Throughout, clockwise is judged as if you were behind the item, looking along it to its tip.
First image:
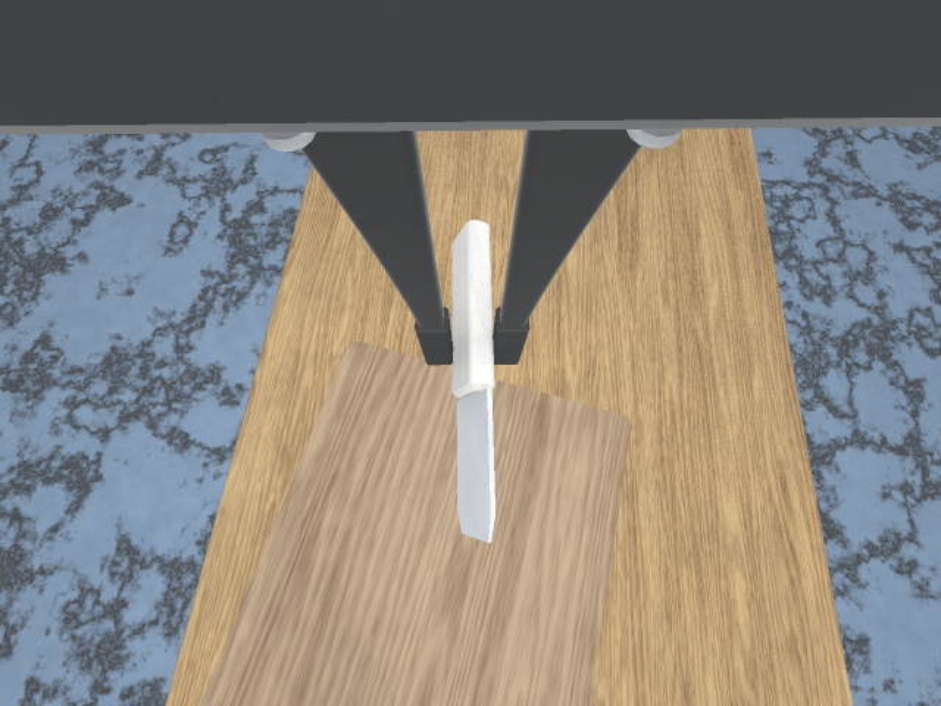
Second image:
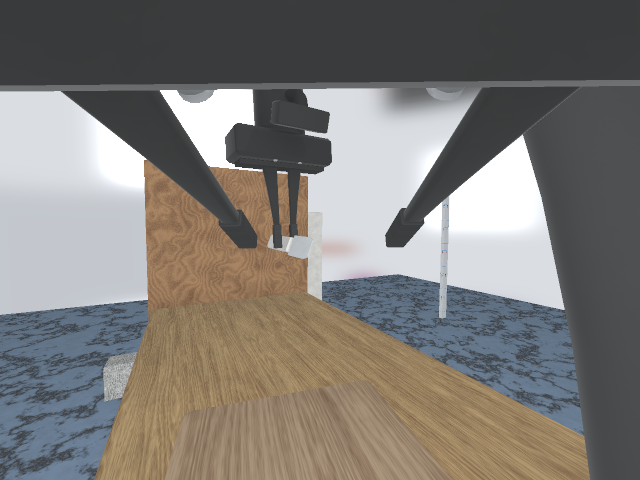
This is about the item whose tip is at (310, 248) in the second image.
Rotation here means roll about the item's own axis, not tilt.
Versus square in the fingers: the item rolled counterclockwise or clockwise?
Counterclockwise

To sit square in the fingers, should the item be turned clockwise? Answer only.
Yes
